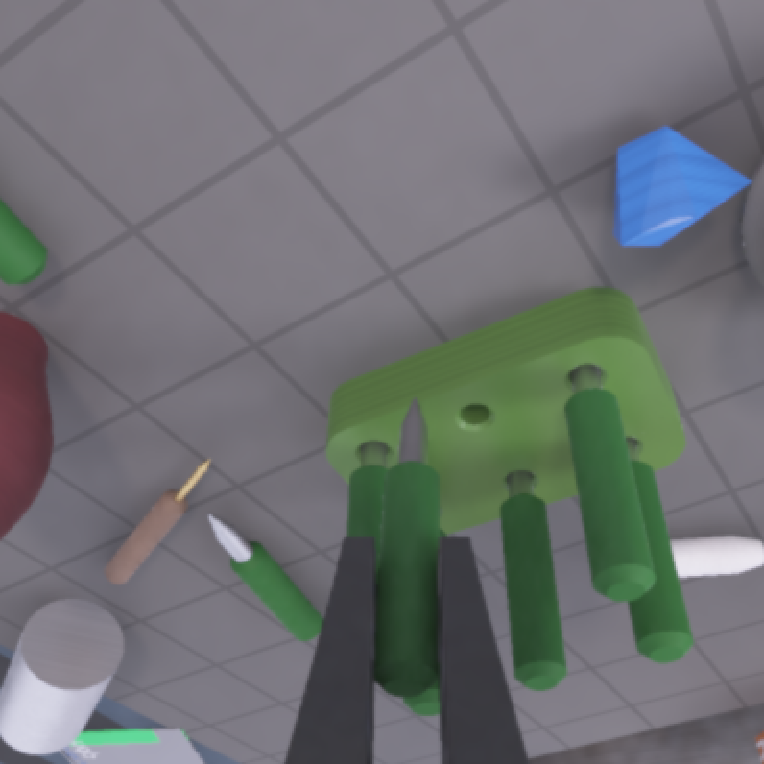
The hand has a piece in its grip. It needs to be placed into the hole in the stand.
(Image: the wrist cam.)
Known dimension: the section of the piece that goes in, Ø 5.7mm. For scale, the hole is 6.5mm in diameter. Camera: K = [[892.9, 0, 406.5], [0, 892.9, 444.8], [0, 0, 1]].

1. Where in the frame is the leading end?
(415, 399)
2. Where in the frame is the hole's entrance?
(475, 417)
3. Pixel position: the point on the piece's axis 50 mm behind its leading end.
(406, 616)
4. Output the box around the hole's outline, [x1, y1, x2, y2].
[459, 407, 490, 428]
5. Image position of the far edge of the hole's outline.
(475, 428)
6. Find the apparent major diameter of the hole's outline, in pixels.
31 px
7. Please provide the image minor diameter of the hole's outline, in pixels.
21 px
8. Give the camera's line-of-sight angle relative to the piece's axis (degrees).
45.8°
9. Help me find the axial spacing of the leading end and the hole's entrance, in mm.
2.4 mm
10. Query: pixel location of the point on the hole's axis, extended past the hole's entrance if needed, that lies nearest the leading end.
(475, 426)
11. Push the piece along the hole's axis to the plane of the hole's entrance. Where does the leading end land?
(415, 390)
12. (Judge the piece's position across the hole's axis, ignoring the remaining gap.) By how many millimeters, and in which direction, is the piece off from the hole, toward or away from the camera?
8.9 mm toward the camera
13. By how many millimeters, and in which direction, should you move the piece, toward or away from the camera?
8.9 mm away from the camera
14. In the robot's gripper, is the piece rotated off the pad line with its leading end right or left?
right
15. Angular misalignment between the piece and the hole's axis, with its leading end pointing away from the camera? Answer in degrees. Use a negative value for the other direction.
0.4
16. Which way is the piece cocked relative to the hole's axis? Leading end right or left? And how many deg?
right, 2.0°
